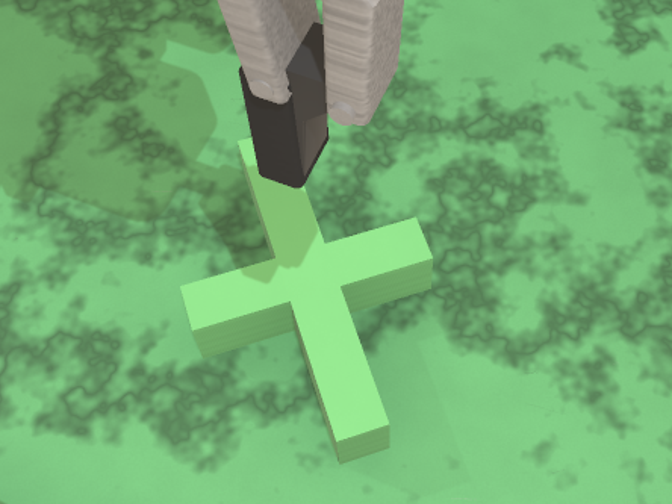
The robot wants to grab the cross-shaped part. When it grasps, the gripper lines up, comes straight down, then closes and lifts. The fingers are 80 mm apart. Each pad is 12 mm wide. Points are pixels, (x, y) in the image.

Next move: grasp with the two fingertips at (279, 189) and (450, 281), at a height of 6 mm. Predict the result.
A finger hits the cross-shaped part on the way in.
